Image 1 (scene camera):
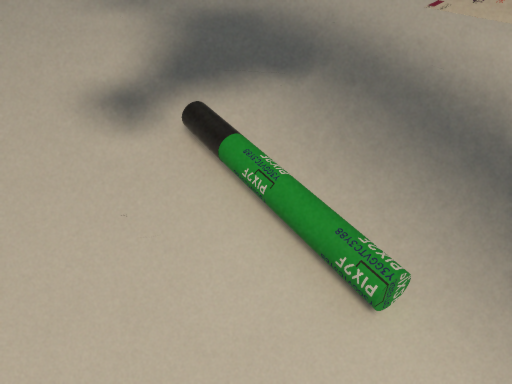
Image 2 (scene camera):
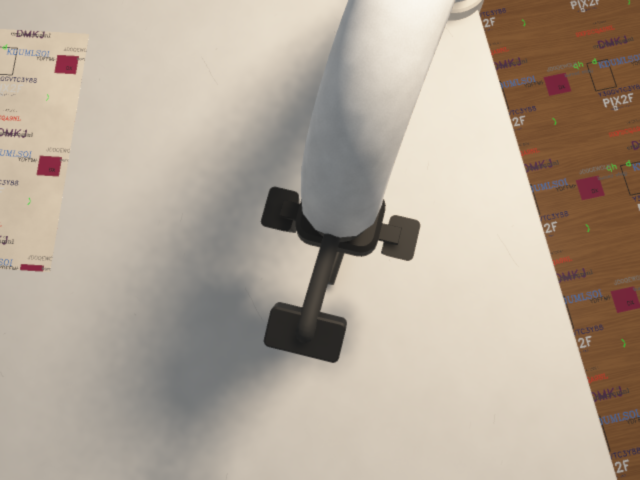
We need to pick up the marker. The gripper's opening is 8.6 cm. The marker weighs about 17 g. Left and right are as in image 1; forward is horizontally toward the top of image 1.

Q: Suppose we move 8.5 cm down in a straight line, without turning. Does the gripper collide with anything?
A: No.
